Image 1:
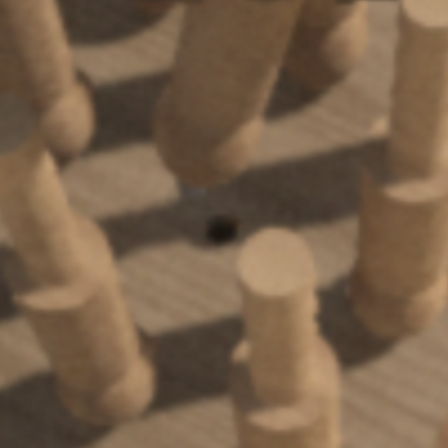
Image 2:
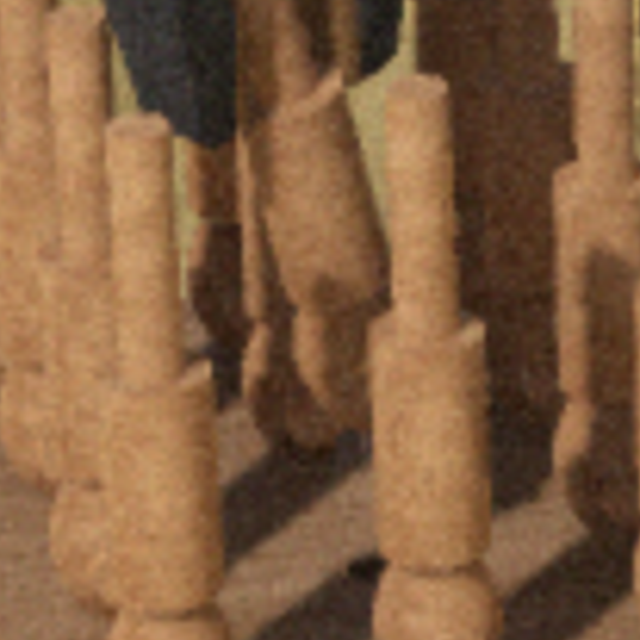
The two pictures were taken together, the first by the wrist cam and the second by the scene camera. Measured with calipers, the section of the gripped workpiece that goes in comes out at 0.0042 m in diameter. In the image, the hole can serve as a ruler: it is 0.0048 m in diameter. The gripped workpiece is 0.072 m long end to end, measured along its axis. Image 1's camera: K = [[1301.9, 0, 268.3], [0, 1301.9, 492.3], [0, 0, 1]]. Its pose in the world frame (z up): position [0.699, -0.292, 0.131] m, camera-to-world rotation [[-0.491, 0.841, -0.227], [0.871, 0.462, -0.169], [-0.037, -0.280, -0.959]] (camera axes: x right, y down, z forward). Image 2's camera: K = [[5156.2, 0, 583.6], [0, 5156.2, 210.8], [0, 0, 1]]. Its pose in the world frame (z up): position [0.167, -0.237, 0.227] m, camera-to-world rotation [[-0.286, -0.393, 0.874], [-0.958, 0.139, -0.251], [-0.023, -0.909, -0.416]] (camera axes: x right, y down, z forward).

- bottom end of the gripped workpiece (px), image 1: (190,185)
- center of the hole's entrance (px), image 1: (221,228)
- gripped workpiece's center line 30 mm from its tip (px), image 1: (229,49)
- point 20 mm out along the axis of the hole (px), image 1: (210,152)
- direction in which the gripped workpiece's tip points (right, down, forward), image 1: [-0.20, 0.27, 0.94]
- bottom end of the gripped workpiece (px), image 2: (387,455)
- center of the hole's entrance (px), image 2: (369,568)
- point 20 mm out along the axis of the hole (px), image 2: (361,398)
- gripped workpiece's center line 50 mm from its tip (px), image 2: (279,58)
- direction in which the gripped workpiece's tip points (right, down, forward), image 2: [0.19, 0.81, 0.55]
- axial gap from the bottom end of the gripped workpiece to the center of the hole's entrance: 12.1 mm
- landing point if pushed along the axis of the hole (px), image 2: (392,557)
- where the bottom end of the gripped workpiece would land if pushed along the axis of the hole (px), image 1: (198,229)

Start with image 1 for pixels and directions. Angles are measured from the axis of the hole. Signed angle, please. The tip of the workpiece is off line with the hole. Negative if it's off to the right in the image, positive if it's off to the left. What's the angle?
13.4°

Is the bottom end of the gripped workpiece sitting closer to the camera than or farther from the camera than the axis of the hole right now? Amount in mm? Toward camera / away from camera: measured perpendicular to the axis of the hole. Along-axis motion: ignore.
farther, 0.5 mm

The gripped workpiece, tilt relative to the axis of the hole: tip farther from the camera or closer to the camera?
farther

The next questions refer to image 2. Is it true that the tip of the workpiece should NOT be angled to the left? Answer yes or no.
no
